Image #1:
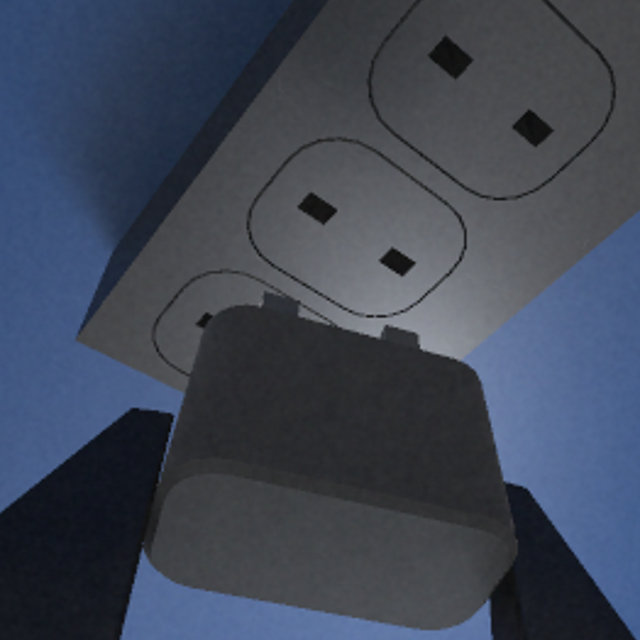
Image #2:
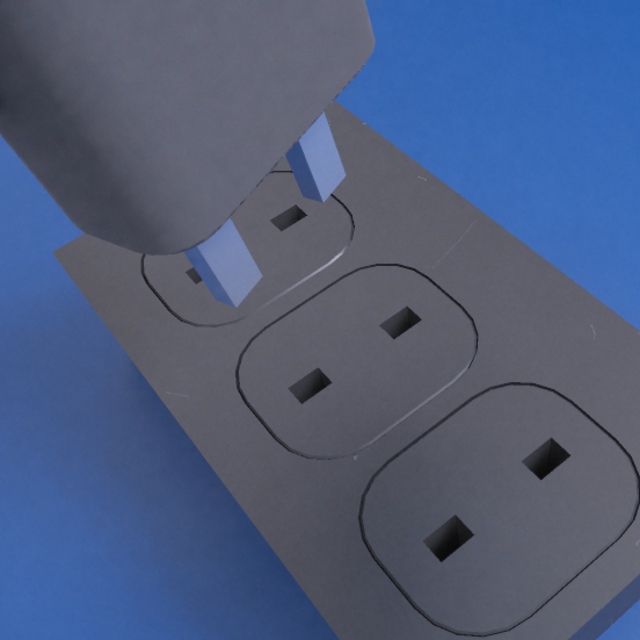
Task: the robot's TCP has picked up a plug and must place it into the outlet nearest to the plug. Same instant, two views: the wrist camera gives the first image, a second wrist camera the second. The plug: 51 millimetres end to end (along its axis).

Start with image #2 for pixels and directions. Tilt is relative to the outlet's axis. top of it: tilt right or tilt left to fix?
right

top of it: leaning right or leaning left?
left

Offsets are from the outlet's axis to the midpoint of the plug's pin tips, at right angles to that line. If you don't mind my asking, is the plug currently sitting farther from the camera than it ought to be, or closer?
closer

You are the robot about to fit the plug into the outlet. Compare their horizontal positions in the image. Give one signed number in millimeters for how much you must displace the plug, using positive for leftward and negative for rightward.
-5.4 mm

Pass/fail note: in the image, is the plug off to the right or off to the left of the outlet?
Off to the left

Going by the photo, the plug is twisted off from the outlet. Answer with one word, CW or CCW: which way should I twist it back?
CW

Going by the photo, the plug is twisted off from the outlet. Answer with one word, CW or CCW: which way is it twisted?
CCW

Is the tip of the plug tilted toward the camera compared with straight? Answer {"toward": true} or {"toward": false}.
{"toward": true}

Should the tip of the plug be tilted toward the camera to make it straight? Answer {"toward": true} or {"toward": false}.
{"toward": false}
